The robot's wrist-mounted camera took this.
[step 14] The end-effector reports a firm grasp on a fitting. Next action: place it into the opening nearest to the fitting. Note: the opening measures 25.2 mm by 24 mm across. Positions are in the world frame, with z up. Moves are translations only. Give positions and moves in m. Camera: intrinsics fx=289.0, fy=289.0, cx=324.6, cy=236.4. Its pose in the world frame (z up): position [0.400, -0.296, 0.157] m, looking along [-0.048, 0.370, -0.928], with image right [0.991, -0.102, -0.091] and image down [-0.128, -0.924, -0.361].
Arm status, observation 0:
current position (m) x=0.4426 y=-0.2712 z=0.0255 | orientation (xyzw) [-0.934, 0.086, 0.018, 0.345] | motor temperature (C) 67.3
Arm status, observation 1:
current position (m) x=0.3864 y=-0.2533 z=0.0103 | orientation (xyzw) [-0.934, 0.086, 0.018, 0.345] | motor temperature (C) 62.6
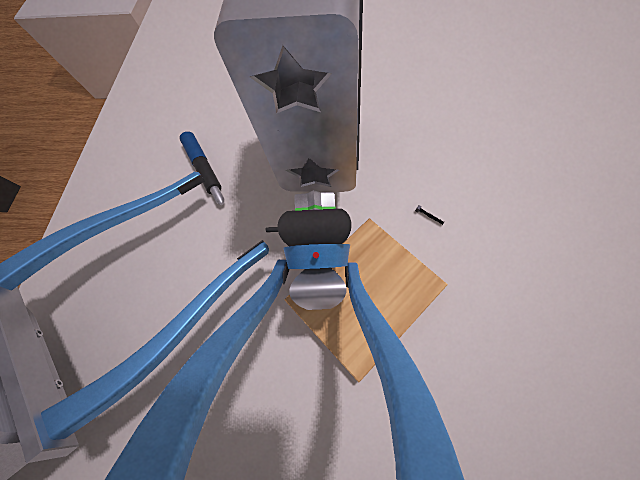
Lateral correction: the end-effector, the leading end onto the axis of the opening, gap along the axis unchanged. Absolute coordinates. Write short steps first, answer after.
Now at x=0.3864 y=-0.2533 z=0.0103
Move by x=-0.0015 y=0.0002 z=0.0011
x: 0.3864 - 0.0015 = 0.3849
y: -0.2533 + 0.0002 = -0.2531
z: 0.0103 + 0.0011 = 0.0114
Final answer: x=0.3849 y=-0.2531 z=0.0114
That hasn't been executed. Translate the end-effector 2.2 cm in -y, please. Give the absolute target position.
x=0.3864 y=-0.2753 z=0.0103
